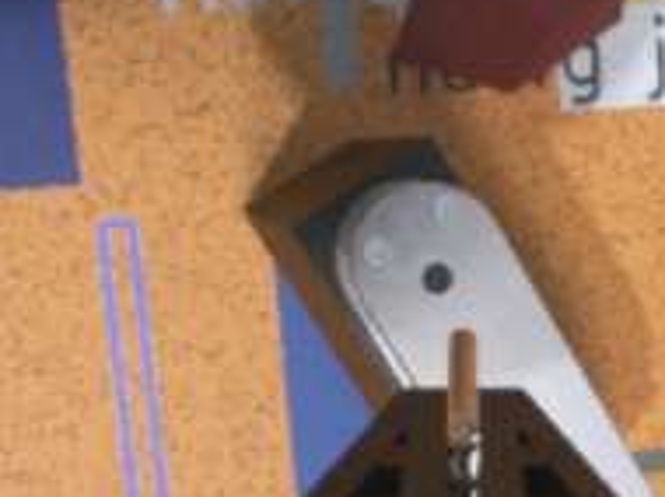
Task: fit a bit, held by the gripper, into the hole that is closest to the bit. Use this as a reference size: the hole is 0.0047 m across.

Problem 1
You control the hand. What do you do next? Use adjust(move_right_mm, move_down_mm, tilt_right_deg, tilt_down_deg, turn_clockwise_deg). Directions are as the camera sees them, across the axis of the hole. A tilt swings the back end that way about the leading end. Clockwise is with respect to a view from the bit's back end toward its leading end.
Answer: adjust(7.0, -3.4, 14, -15, 0)
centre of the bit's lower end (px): (463, 340)
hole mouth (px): (437, 278)
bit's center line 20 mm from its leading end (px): (462, 414)
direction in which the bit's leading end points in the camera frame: [-0.04, -0.44, 0.90]

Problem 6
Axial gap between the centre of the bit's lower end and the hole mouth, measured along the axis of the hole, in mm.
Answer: Can't tell exactly when looking along the axis: probably 27 to 49 mm. A side view would help.
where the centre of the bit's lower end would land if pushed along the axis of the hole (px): (389, 303)
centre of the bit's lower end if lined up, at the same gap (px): (521, 308)
